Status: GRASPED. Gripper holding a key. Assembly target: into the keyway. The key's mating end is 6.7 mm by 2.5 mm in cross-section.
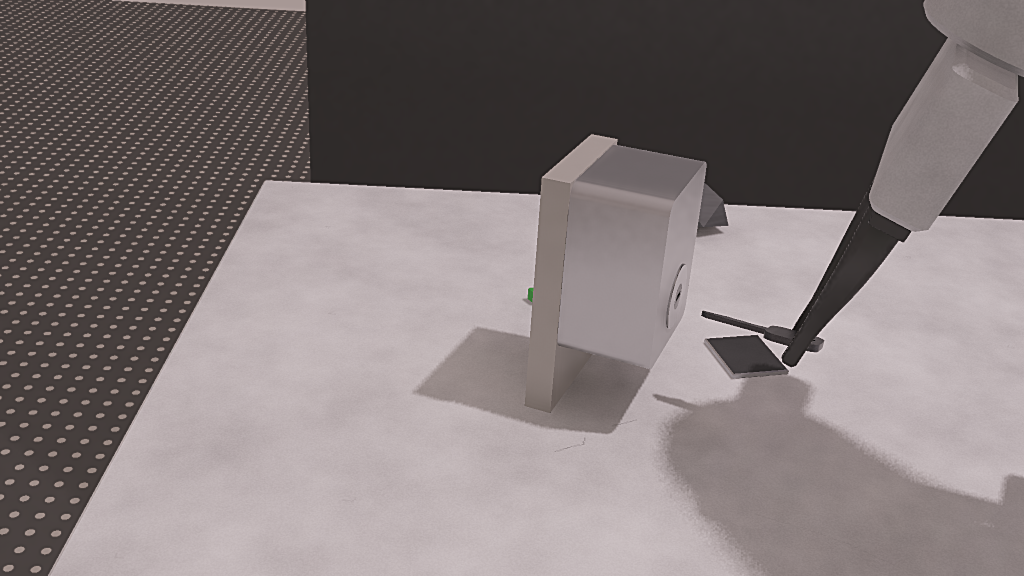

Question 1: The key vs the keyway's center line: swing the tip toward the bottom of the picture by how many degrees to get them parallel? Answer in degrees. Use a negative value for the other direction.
2

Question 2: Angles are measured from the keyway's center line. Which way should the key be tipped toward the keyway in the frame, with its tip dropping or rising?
dropping

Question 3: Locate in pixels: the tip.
(702, 313)

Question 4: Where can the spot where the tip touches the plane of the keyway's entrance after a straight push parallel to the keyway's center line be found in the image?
(678, 307)

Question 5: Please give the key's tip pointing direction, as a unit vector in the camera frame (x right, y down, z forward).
[-0.89, -0.26, 0.38]

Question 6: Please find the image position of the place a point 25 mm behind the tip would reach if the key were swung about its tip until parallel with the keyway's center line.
(754, 325)

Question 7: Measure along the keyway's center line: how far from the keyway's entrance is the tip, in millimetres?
12 mm

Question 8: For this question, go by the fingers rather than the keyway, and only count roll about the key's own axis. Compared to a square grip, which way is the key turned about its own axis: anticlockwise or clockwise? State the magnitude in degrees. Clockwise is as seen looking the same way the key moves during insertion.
Can't tell exactly from this view: probably between 25° clockwise and 8° anticlockwise. I'd look again from closer, or from another side.

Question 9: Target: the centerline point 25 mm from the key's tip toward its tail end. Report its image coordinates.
(753, 327)

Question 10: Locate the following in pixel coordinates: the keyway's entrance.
(677, 296)

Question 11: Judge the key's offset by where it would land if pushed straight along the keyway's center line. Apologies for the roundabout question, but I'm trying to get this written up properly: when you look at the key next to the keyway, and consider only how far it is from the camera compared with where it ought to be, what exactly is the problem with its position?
It's too far from the camera

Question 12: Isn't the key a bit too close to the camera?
No

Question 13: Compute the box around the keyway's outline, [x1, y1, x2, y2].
[675, 290, 680, 302]

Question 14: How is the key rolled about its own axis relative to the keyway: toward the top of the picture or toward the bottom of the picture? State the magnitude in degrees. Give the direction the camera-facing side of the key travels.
Can't tell exactly from this view: somewhere between 22° up and 11° down. A closer look or another angle would help.
